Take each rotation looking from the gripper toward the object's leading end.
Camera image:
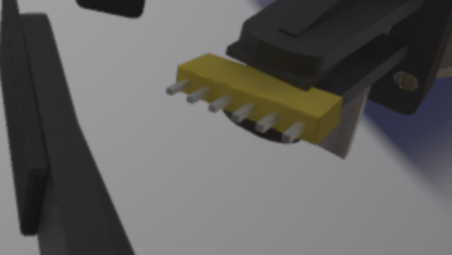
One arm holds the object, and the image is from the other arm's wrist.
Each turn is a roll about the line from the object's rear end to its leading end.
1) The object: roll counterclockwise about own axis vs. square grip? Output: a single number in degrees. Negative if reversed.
-8

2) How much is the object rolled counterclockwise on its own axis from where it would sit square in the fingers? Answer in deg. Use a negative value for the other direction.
-8
